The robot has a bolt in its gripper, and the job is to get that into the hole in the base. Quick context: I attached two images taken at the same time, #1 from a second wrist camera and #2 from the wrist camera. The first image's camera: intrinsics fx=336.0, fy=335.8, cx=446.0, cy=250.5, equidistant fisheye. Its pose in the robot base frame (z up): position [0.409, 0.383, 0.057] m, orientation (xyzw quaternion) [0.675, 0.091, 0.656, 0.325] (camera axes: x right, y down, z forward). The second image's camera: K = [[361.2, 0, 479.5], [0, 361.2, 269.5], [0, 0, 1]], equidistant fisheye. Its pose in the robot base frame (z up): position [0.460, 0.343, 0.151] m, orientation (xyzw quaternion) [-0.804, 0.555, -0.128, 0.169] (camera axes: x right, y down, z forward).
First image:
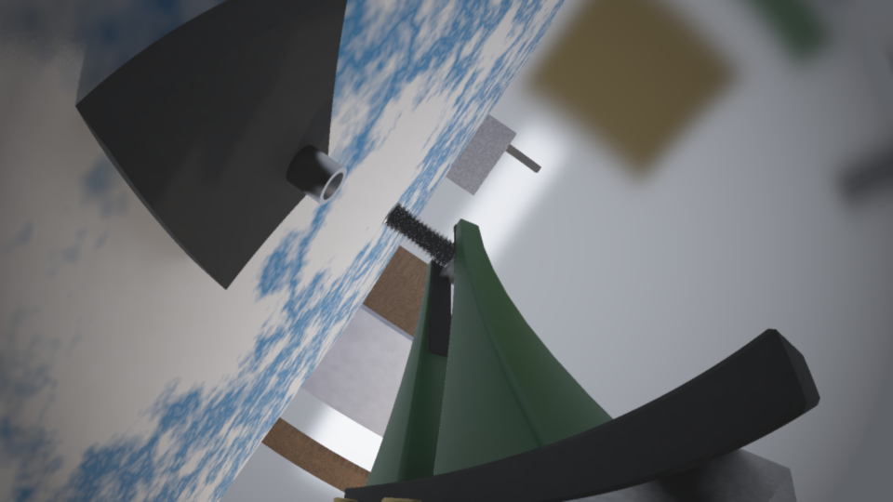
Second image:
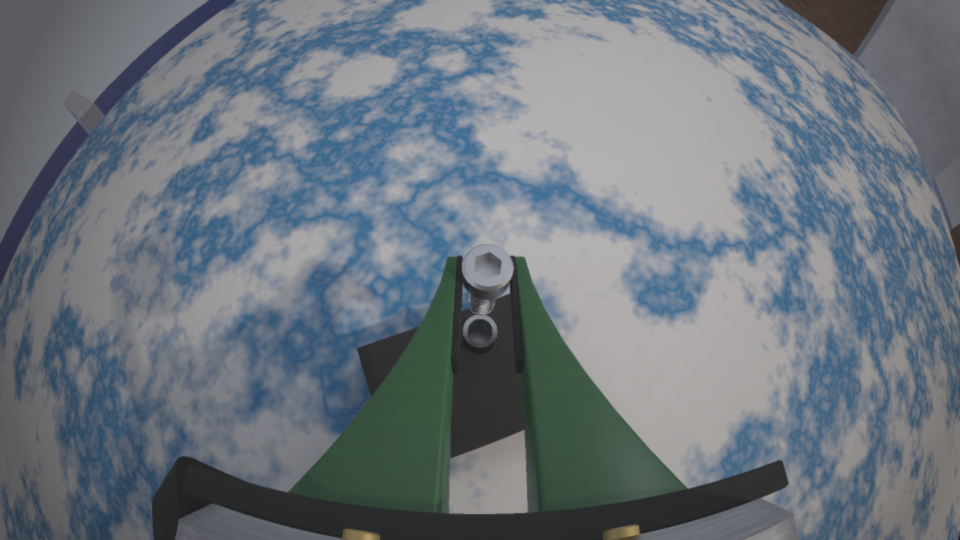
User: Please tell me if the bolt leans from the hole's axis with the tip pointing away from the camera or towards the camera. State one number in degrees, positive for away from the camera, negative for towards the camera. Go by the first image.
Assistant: -1.3

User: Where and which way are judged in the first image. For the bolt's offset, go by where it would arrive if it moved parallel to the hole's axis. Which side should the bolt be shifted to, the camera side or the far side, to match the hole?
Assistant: The camera side, 3.3 mm.

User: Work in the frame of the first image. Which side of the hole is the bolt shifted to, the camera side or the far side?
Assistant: The far side, 3.3 mm.

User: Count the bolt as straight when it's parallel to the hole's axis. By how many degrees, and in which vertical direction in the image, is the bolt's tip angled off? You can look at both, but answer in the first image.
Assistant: 1.6° up
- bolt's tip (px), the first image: (390, 212)
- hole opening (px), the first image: (333, 186)
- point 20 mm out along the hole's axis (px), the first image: (393, 227)
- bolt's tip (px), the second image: (481, 303)
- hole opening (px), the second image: (480, 330)
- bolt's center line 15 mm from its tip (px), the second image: (484, 285)
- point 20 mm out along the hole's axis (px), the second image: (481, 313)
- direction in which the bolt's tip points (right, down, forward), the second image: [-0.05, 0.41, 0.91]
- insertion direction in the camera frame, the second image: [-0.02, 0.41, 0.91]
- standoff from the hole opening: 16.7 mm
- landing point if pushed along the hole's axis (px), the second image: (480, 319)
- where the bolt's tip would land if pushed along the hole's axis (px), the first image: (341, 180)
